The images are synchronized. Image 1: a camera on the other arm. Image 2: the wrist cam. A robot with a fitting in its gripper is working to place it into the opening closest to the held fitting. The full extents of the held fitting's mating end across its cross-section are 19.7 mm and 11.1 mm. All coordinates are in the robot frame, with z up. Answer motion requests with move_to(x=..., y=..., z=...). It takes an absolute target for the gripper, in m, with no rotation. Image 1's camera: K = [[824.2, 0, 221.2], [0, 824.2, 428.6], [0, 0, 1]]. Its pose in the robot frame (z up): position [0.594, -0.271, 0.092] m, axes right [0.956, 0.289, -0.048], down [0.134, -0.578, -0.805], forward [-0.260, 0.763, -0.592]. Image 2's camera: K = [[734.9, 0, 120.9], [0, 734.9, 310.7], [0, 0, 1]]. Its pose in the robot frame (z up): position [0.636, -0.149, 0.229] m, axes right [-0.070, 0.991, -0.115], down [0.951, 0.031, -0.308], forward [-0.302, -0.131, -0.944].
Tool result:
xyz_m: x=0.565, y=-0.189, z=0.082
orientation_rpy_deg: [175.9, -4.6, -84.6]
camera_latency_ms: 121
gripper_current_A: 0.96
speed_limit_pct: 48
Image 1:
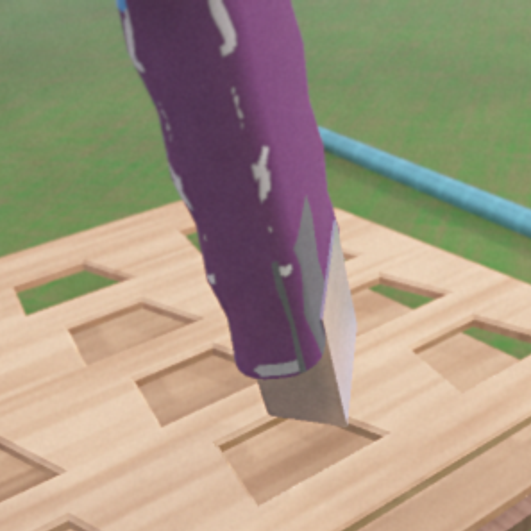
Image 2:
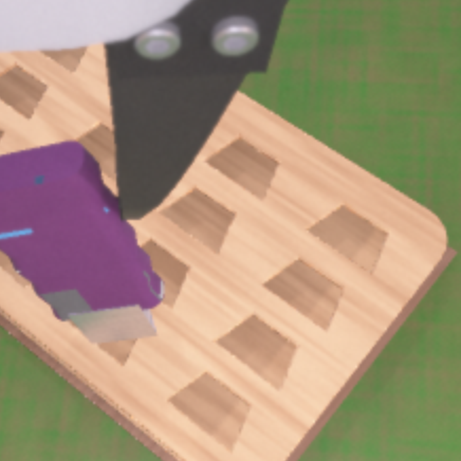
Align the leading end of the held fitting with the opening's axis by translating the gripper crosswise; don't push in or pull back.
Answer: move_to(x=0.563, y=-0.195, z=0.082)
